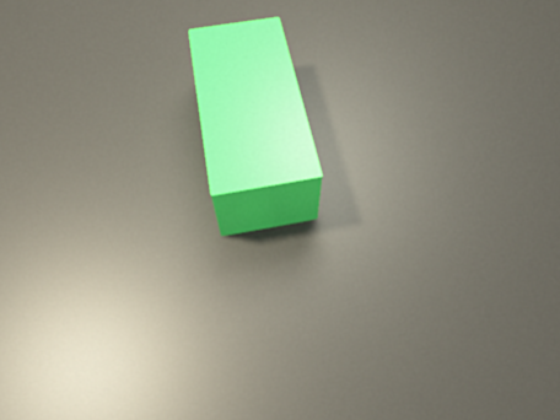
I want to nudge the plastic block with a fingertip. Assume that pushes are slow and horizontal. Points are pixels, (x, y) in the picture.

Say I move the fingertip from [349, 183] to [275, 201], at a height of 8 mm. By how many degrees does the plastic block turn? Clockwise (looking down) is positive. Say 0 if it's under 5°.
29
